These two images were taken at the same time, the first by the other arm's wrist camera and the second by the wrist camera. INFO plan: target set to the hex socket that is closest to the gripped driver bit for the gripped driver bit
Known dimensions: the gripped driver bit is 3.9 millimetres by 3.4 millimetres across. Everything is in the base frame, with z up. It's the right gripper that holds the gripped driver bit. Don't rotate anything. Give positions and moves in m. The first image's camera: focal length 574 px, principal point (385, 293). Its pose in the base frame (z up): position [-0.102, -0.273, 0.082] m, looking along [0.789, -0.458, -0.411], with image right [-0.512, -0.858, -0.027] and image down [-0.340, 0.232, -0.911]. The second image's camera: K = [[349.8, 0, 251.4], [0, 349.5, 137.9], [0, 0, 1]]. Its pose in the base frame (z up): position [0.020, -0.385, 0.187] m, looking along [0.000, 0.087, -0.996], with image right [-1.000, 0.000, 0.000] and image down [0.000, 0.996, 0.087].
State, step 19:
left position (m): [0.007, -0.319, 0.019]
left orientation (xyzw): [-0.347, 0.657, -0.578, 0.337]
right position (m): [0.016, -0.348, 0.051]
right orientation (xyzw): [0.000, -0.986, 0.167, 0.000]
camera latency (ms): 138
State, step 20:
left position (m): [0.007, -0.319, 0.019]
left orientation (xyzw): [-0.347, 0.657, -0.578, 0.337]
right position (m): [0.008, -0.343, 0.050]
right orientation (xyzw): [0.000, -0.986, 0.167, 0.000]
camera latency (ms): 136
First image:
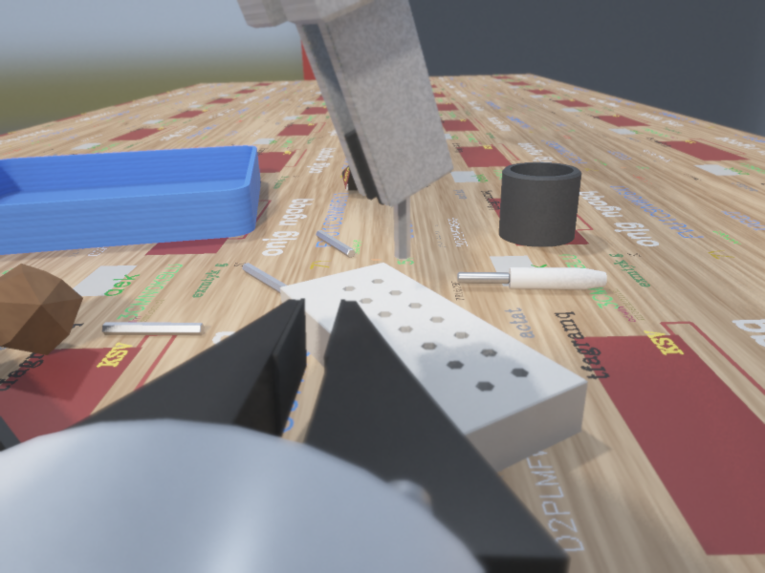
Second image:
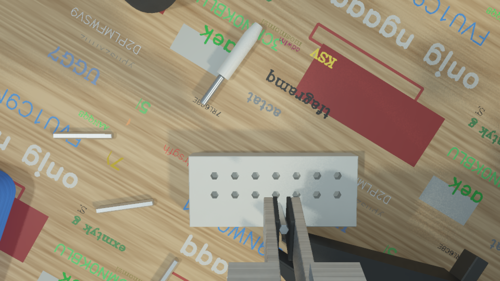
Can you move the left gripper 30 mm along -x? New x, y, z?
[-0.023, -0.319, 0.019]
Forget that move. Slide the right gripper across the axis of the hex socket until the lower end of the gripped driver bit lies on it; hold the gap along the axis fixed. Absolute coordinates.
[0.008, -0.343, 0.050]
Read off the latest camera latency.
136 ms
